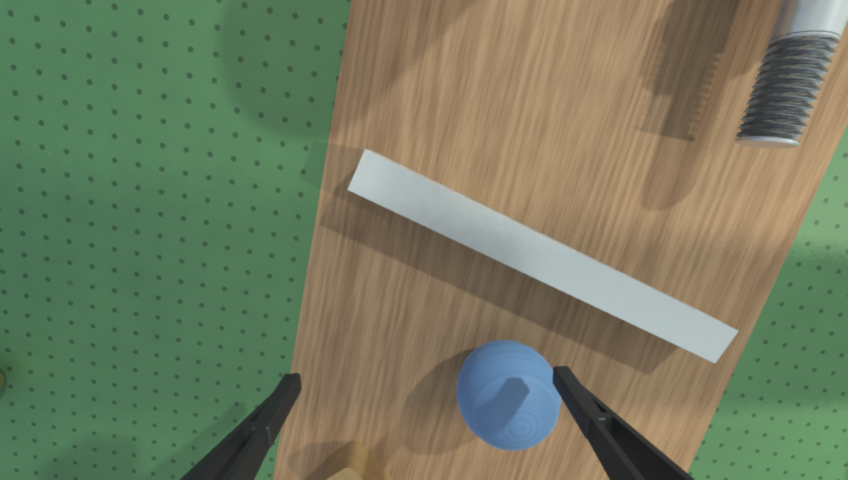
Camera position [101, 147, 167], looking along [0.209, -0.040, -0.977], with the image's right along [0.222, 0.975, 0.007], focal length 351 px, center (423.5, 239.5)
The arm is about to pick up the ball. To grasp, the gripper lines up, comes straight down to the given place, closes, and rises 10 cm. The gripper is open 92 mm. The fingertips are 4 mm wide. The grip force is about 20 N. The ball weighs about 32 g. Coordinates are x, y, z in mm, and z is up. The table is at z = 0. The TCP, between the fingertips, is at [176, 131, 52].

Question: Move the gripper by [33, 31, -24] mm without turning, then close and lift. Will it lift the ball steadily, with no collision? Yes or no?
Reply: Yes

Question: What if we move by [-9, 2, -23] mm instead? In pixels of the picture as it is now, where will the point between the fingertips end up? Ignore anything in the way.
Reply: [425, 327]

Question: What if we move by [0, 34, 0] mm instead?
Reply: [519, 358]

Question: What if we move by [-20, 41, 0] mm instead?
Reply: [527, 303]

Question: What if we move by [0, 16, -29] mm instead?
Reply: [460, 332]
